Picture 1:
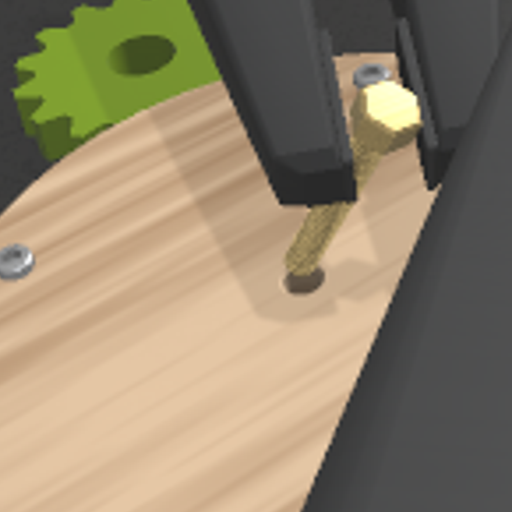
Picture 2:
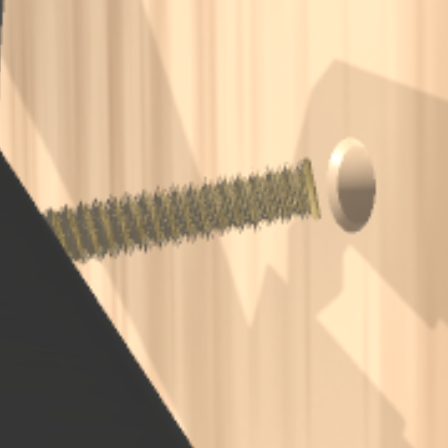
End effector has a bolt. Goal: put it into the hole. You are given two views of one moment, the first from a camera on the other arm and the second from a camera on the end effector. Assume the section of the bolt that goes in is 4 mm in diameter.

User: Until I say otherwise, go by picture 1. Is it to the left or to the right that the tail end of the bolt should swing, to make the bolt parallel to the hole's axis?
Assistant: Left
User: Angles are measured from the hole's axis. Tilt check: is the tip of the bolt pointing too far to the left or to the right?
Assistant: left
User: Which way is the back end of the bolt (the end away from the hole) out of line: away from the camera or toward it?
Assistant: Toward it
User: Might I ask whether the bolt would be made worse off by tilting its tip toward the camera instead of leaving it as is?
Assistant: No
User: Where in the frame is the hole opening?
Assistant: (301, 278)
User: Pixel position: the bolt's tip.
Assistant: (299, 263)
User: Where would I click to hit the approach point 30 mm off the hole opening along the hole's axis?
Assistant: (267, 75)
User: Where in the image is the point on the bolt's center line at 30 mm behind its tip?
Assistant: (383, 120)
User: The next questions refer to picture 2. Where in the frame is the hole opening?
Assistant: (350, 185)
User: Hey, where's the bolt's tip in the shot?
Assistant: (315, 188)
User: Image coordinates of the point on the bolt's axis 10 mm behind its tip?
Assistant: (150, 220)
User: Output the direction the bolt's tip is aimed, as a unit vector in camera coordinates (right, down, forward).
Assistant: [0.96, -0.18, -0.21]
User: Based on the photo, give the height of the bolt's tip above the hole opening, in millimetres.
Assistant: 2.5 mm
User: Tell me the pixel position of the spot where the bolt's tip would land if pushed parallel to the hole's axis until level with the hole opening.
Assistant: (351, 187)
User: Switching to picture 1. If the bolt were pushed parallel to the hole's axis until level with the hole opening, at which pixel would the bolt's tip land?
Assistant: (301, 277)
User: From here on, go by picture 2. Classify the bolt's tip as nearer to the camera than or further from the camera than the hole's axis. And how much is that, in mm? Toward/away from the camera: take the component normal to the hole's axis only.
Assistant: Nearer, 0.1 mm
